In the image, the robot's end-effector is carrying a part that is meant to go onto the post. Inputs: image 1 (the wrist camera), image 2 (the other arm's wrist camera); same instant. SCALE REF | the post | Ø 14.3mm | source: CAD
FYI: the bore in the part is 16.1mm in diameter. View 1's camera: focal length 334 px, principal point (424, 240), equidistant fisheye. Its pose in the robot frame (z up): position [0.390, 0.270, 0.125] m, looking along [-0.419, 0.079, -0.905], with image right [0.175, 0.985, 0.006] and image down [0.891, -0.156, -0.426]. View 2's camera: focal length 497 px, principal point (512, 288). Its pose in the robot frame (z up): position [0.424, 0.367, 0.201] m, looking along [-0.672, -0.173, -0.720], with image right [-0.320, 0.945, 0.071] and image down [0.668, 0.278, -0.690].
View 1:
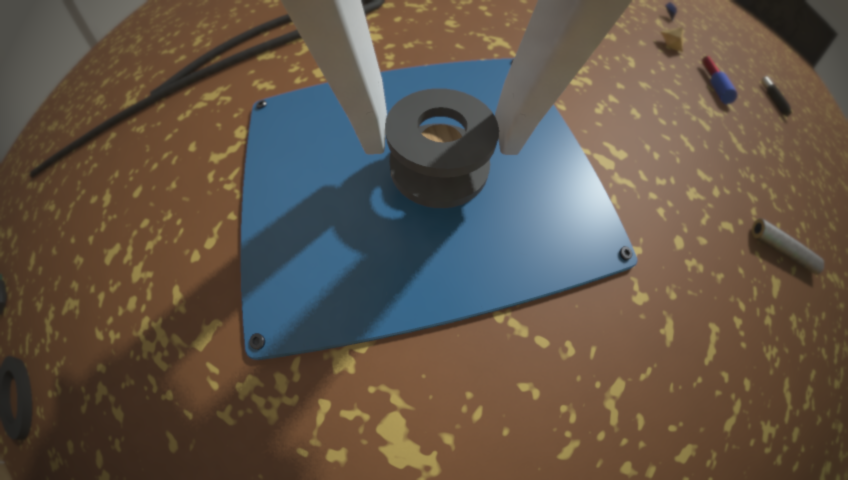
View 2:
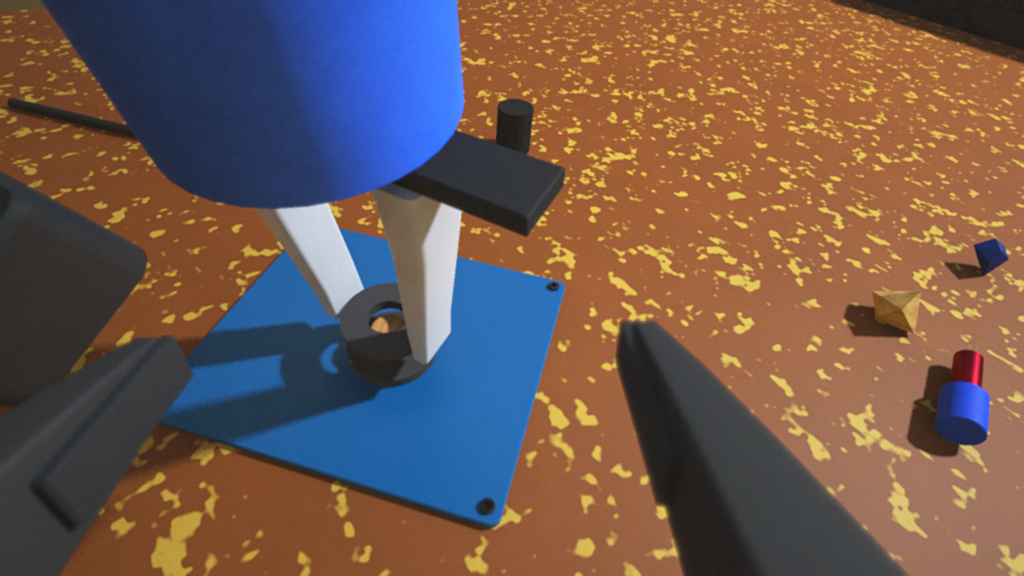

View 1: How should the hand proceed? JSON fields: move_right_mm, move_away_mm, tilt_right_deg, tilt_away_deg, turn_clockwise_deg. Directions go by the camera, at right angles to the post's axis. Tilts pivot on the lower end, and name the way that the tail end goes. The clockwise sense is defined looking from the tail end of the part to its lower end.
{"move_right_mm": 0.0, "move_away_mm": -0.1, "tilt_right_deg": 0, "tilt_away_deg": 0, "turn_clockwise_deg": 0}
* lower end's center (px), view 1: (441, 133)
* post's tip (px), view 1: (441, 139)
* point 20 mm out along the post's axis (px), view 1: (444, 93)
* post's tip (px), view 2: (389, 328)
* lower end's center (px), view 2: (388, 323)
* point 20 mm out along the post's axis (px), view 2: (383, 294)
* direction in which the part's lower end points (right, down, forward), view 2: [-0.08, 0.69, 0.72]
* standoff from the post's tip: 2.7 mm
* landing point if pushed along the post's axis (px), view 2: (389, 327)
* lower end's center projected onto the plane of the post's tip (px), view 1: (441, 138)
